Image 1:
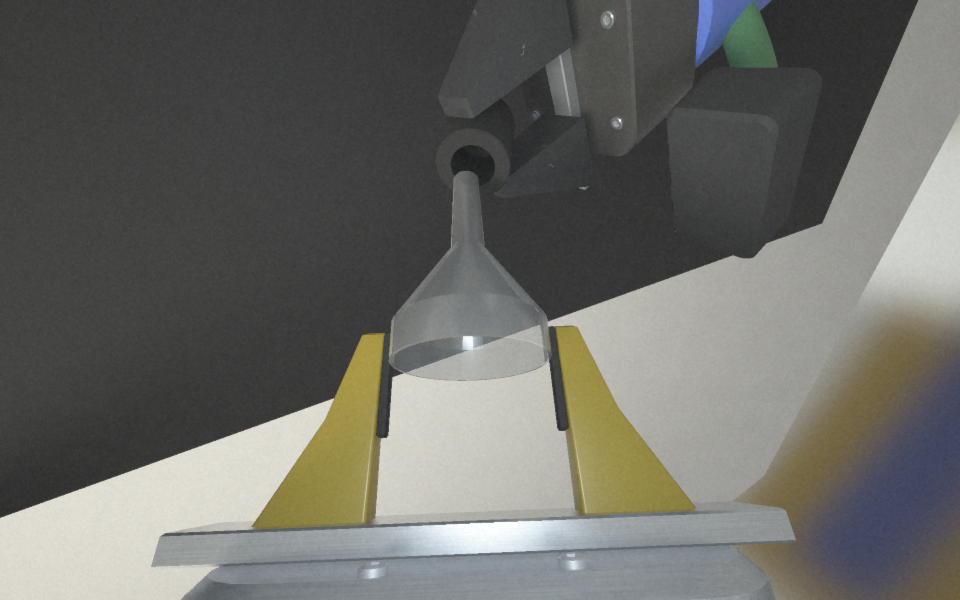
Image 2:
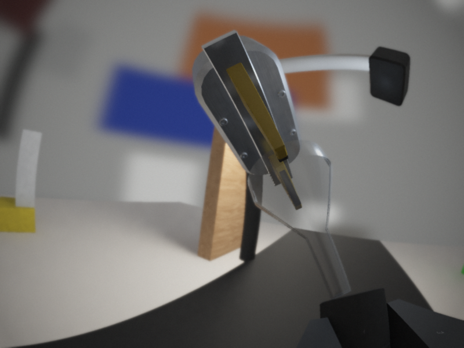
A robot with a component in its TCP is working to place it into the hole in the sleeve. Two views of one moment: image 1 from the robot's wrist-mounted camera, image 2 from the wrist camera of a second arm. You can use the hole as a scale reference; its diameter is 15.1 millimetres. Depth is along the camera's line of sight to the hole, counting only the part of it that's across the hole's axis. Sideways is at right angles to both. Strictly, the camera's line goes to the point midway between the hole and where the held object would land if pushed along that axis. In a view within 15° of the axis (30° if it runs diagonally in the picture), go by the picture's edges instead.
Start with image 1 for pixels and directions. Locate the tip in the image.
(466, 180)

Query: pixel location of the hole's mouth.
(472, 166)

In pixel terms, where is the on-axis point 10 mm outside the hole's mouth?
(468, 183)

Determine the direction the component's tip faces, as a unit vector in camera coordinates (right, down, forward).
[-0.04, -0.90, 0.43]

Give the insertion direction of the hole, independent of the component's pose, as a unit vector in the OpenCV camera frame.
[0.11, -0.77, 0.63]

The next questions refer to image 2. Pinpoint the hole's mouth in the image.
(352, 297)

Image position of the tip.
(341, 295)

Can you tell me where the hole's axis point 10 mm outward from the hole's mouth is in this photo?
(348, 273)

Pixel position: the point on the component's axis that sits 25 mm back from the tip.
(319, 240)

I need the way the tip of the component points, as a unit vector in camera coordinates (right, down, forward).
[0.19, 0.73, -0.66]

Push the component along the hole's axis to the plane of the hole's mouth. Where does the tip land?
(341, 300)

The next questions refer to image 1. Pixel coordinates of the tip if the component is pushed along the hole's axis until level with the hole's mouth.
(466, 176)

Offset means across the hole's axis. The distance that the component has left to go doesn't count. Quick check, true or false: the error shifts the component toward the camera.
False

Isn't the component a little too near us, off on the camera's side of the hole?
No

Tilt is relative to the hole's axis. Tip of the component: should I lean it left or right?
Right.

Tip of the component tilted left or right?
Left

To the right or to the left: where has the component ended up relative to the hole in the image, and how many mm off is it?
To the left, 1.2 mm

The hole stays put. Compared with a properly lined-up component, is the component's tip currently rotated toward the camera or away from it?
The tip is rotated 11° toward the camera.

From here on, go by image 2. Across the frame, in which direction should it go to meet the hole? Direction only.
right

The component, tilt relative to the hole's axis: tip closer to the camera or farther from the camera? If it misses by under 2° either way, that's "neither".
farther

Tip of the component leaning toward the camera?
No
